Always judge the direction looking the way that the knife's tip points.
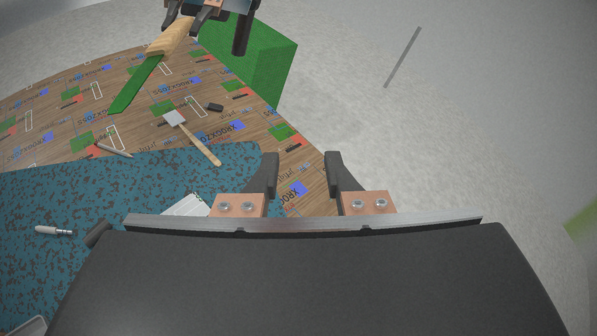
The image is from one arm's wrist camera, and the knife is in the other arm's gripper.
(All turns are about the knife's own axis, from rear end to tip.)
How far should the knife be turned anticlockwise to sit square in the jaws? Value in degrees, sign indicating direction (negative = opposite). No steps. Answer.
19
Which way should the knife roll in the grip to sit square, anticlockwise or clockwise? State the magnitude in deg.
19° anticlockwise
